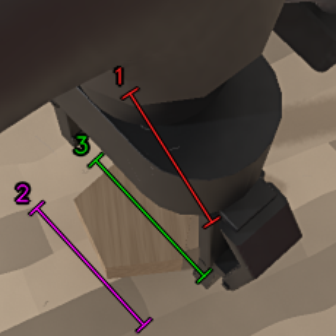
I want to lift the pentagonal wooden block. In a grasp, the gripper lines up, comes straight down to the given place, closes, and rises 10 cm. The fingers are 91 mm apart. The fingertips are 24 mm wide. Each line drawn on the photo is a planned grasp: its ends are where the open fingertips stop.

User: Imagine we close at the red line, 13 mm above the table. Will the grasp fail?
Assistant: Yes
